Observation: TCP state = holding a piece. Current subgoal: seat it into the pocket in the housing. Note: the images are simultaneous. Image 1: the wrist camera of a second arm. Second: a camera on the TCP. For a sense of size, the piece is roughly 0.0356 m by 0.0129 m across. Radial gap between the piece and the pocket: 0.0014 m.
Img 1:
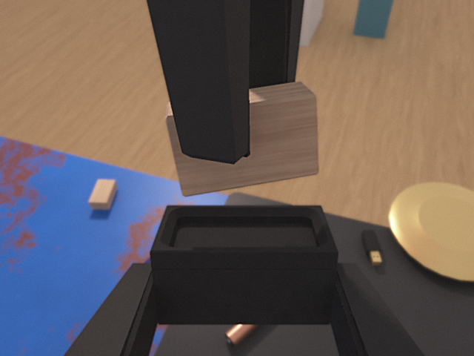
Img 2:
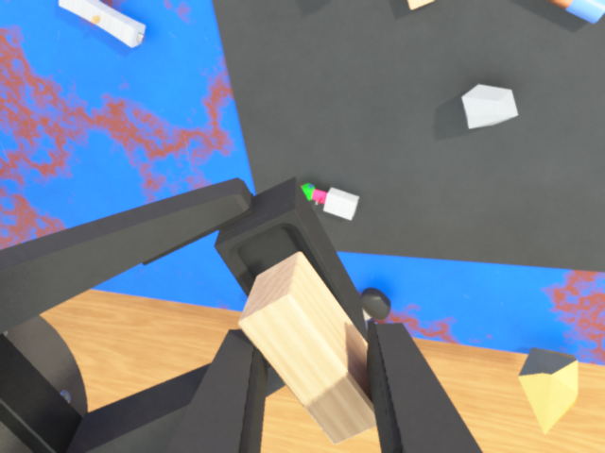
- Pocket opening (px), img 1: (244, 225)
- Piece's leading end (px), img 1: (248, 175)
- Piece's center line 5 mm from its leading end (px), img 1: (246, 158)
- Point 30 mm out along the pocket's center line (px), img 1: (244, 116)
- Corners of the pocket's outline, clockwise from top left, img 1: (176, 210), (311, 210), (321, 242), (167, 242)
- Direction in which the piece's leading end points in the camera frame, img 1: [0.12, 0.88, 0.47]
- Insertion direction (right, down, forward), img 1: [0.00, 0.91, 0.42]
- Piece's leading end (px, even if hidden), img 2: (319, 319)
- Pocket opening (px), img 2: (295, 297)
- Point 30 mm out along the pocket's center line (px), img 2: (295, 377)
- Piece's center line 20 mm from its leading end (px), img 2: (313, 371)
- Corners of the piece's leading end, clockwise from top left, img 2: (260, 276), (299, 253), (376, 360), (337, 379)
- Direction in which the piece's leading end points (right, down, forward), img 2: [0.08, -0.35, 0.93]
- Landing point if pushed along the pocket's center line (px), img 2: (318, 292)
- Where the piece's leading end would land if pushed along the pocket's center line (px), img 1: (248, 213)

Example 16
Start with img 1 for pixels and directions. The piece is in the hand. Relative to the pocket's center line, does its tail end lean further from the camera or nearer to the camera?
Nearer

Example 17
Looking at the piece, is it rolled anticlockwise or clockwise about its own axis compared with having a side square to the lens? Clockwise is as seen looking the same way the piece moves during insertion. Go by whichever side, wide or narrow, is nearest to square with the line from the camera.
Anticlockwise

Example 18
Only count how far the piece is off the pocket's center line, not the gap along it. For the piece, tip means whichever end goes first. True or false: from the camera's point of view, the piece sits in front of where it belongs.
False

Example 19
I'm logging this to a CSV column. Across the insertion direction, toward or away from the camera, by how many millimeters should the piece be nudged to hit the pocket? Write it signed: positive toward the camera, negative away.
6.0

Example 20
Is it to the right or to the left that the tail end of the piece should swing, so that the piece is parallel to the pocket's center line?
Right

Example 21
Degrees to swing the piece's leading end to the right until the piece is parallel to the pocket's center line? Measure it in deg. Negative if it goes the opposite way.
-7

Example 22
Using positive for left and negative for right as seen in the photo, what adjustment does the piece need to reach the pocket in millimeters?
+1.1 mm

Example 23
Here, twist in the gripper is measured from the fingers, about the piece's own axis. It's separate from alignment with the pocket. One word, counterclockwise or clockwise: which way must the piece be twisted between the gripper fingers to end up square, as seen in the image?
clockwise

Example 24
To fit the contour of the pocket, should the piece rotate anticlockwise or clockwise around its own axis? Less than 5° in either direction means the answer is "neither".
Clockwise

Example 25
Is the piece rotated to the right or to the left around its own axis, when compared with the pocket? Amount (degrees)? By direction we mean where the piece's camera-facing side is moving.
Right, 8°
